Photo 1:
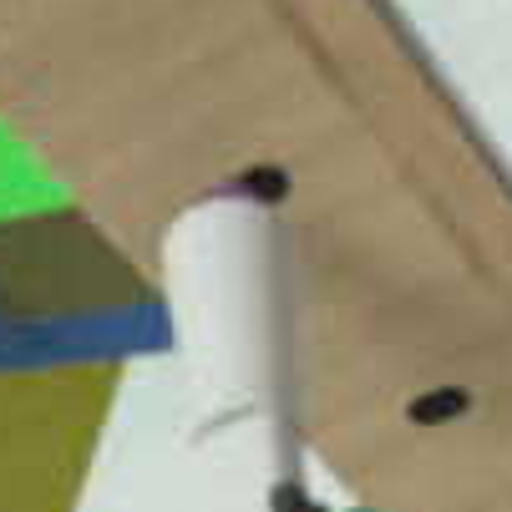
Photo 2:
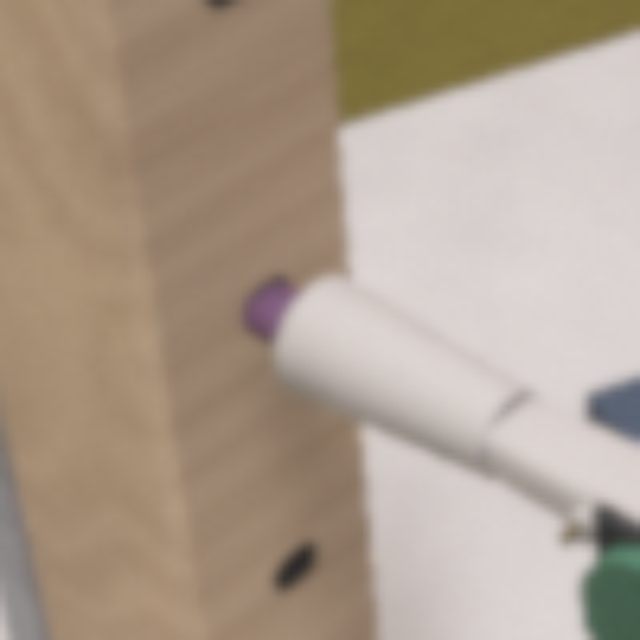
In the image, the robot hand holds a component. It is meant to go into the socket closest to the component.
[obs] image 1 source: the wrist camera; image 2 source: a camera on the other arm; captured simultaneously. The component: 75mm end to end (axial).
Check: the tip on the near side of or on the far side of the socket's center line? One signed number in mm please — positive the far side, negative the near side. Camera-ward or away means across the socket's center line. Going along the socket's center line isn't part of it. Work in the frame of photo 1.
-0.7
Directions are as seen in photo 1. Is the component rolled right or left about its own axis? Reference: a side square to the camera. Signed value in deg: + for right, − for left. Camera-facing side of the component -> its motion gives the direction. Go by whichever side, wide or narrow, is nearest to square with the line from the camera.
-29
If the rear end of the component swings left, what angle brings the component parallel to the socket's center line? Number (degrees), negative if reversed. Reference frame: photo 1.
0
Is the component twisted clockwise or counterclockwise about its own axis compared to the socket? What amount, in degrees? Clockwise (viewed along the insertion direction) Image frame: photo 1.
0°
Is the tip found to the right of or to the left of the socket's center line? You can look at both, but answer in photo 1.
left
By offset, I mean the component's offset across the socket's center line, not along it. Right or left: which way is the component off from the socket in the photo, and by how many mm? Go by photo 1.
Left, 3.2 mm
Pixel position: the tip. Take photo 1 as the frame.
[226, 203]
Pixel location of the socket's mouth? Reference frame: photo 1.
[256, 190]
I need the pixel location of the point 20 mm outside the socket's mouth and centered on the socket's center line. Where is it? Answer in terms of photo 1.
[270, 317]
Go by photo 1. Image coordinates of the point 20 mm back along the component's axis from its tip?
[237, 333]
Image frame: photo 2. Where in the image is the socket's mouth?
[267, 304]
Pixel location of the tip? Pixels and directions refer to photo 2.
[266, 307]
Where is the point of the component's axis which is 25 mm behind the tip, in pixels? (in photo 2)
[440, 398]
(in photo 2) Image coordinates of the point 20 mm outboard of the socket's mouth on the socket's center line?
[401, 374]
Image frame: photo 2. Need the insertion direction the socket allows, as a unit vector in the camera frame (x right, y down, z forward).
[-0.73, -0.42, 0.53]
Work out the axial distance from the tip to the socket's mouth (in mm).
2.7
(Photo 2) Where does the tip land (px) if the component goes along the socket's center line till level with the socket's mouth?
[248, 298]
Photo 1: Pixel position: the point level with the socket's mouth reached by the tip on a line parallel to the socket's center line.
[224, 188]
